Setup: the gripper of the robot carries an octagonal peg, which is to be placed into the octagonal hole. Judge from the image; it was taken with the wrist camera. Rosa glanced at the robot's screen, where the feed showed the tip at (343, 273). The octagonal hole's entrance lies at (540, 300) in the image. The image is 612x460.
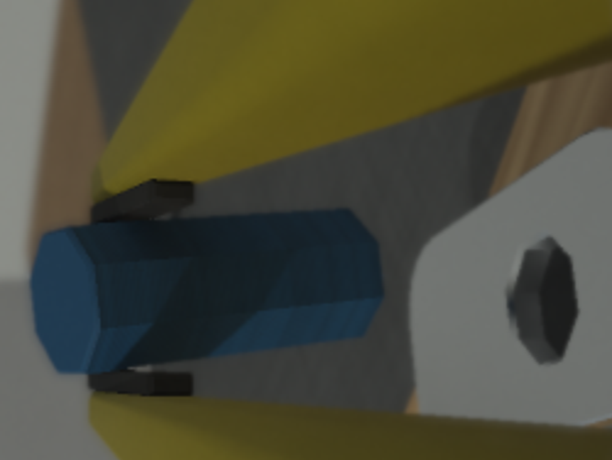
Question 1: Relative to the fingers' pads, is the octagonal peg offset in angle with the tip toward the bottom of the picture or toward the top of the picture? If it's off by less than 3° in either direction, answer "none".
Up
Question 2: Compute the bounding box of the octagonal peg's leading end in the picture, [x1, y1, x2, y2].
[306, 213, 383, 333]
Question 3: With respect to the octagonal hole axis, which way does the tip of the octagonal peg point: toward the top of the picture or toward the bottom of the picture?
Up
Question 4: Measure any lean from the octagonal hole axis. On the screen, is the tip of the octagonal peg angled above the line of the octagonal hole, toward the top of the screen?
Yes
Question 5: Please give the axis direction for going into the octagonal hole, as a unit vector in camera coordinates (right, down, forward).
[0.99, -0.01, 0.16]
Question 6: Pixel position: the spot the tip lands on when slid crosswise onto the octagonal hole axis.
(345, 299)
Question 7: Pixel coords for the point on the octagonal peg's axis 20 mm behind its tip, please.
(194, 288)
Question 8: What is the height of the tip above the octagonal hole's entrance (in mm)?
25.8 mm
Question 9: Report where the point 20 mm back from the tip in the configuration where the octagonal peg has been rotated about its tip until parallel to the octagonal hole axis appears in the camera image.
(172, 272)
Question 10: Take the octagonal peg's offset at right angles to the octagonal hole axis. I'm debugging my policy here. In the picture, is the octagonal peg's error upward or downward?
Upward
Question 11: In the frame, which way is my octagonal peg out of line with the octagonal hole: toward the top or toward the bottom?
top
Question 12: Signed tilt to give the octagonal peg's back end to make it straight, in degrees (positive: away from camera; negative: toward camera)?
+17°
